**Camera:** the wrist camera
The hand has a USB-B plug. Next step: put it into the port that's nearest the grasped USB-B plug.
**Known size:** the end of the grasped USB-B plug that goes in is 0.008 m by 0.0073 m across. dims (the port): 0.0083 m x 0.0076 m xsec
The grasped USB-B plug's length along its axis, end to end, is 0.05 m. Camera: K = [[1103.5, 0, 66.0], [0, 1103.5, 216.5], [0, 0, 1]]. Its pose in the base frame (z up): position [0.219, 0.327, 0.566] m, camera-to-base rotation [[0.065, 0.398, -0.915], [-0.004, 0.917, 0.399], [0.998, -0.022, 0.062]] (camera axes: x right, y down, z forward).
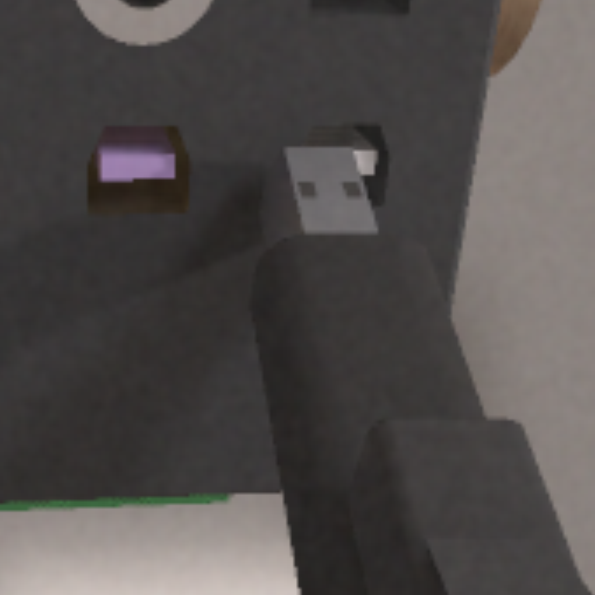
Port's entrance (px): (341, 166)
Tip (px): (311, 179)
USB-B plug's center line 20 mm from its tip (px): (357, 358)
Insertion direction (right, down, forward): [-0.07, -0.40, 0.92]
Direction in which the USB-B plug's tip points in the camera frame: [0.00, -0.67, 0.75]
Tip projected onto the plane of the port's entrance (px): (306, 173)
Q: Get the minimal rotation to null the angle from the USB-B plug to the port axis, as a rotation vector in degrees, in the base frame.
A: [0, -4, -18]
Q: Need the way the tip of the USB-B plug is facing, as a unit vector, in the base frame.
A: [-0.95, -0.31, 0.06]
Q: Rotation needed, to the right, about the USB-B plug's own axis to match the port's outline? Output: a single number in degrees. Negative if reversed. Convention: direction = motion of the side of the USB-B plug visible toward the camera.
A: 0.9
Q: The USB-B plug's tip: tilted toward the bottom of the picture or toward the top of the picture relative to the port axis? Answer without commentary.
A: Up
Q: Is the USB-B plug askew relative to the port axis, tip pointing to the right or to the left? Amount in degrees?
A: Right, 3.6°
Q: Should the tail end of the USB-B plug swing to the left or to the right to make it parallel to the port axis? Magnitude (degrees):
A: Right, 3.6°
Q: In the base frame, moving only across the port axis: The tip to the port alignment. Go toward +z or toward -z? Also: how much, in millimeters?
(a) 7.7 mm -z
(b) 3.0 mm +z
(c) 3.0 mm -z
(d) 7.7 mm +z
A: b
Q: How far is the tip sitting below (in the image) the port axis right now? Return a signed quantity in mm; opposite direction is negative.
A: 0.5
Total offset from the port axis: 3.1 mm
